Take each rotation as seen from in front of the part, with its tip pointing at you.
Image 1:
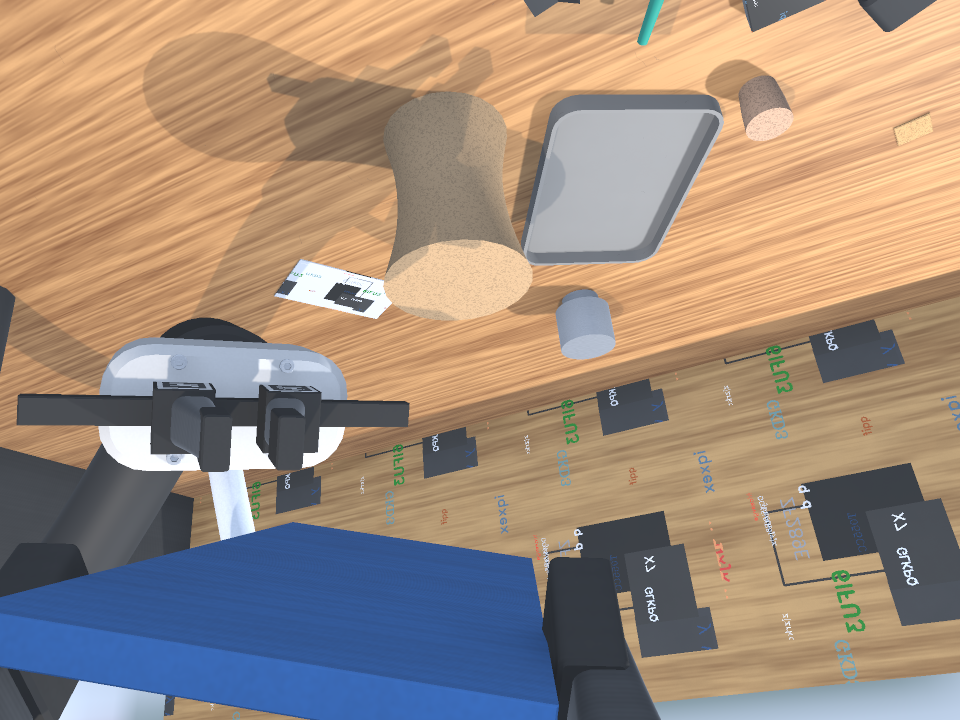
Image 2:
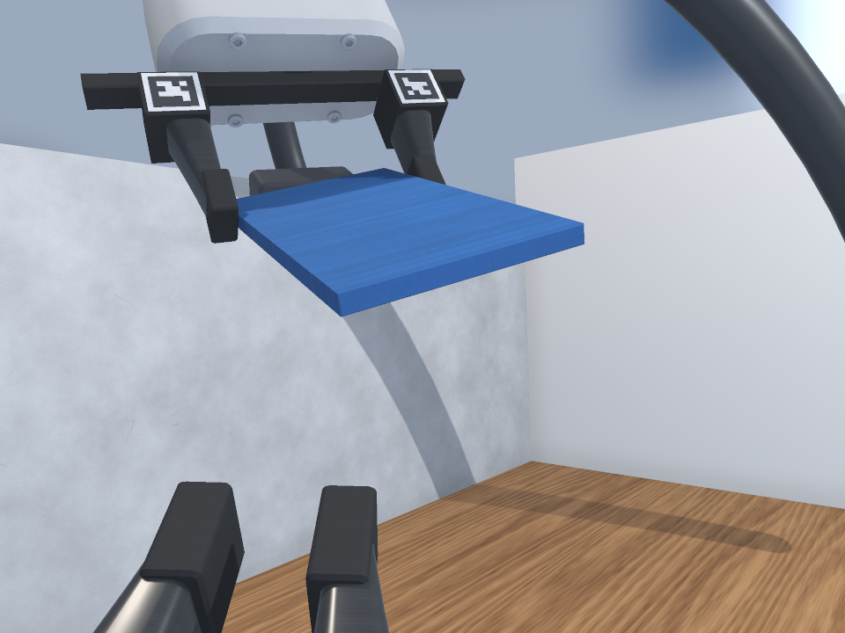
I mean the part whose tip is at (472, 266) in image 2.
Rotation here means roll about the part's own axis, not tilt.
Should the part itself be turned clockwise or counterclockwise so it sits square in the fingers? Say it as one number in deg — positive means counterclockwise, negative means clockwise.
-6.6

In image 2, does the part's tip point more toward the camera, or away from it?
toward
